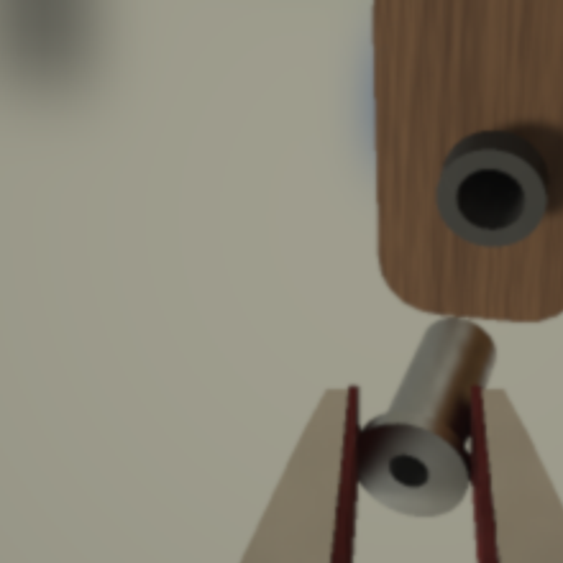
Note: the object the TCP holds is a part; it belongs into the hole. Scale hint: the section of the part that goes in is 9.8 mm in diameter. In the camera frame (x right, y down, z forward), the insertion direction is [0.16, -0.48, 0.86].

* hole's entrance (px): x=490, y=199
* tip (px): x=459, y=349
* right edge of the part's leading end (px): x=496, y=360
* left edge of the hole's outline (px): x=456, y=192
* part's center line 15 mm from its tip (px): x=427, y=425
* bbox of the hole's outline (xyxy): [456, 168, 525, 229]
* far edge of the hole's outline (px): x=484, y=229
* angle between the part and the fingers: 16°
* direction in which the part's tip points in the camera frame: [0.28, -0.47, 0.84]
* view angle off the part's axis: 39°
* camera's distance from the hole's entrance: 16.5 cm
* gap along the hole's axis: 42.5 mm
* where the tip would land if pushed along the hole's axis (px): x=490, y=194
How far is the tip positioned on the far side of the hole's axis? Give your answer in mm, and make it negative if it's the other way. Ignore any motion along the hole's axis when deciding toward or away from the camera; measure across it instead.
-1.0
